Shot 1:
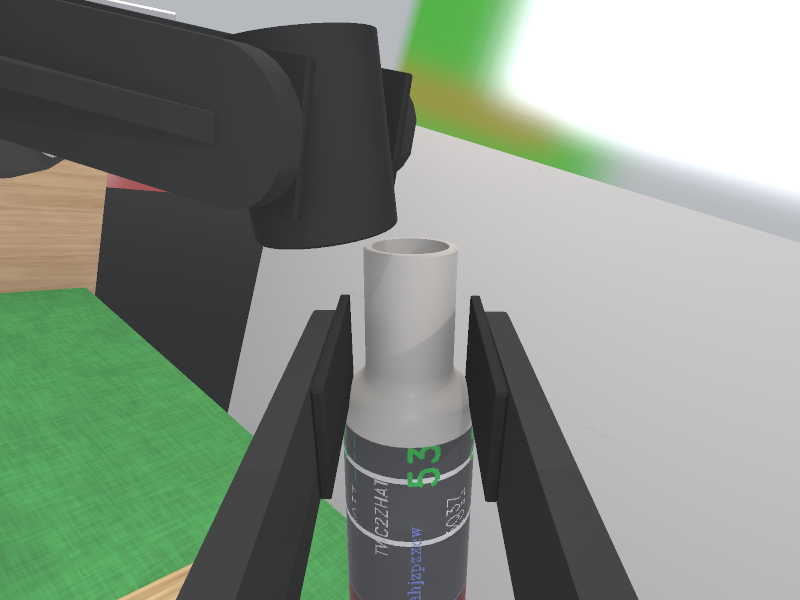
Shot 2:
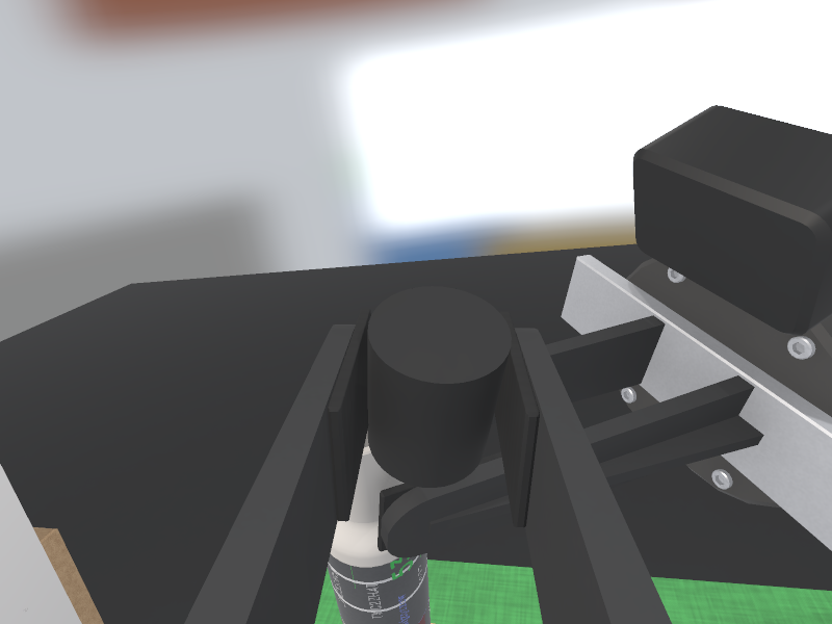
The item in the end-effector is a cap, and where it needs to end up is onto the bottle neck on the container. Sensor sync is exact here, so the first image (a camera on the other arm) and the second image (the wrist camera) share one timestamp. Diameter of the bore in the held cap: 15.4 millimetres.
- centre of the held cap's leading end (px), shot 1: (327, 229)
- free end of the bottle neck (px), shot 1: (410, 245)
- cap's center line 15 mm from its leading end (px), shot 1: (308, 111)
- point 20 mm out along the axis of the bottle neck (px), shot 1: (411, 105)
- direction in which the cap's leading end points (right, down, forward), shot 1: [0.11, 0.93, 0.36]
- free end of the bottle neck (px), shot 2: (356, 422)
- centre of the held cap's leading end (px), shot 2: (426, 435)
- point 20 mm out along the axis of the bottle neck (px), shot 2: (342, 334)
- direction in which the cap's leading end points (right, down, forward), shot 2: [-0.06, 0.76, 0.64]
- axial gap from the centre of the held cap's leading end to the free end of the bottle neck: 4 mm
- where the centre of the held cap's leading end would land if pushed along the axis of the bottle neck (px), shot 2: (427, 451)
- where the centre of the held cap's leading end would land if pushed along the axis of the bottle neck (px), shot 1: (328, 257)
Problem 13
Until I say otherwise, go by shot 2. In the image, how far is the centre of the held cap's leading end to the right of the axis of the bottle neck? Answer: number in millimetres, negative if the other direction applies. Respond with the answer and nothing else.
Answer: 12
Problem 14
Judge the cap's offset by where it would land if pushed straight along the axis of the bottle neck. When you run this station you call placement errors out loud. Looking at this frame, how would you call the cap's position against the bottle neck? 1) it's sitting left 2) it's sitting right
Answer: 2
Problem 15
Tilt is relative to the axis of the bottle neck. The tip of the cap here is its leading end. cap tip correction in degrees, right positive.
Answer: 5
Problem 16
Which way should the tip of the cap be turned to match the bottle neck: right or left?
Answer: Right
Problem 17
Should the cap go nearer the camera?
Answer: No
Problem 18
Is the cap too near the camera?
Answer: Yes
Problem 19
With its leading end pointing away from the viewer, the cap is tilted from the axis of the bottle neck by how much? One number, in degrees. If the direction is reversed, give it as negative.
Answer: 5
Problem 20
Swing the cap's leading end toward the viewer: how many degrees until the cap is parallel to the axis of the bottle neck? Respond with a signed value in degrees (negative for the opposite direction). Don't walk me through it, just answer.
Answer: 5
